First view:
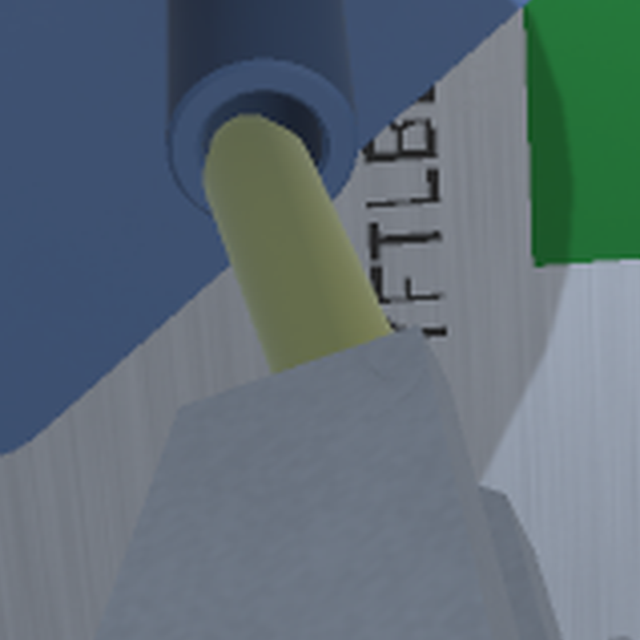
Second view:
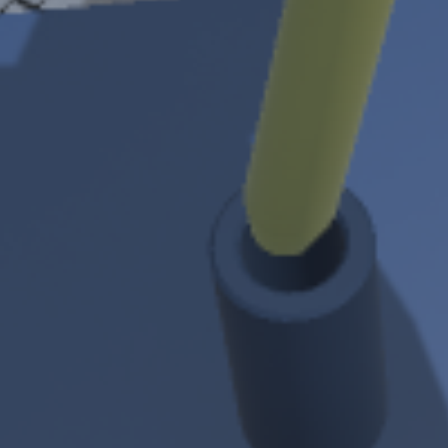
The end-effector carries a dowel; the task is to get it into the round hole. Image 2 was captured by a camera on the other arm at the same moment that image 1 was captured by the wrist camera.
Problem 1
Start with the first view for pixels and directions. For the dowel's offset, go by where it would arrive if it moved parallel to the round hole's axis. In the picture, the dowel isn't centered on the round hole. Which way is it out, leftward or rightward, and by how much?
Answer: Leftward, 0.9 mm

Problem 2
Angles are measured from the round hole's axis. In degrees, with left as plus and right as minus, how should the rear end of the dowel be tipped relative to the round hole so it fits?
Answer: +8°

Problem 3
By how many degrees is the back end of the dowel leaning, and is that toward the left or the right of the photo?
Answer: 8°, toward the right.

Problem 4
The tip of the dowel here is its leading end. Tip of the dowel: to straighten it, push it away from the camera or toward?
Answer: Toward

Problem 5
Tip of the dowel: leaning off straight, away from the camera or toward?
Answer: Away

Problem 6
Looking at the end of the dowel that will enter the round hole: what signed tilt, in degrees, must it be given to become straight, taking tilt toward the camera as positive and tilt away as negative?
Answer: 8°
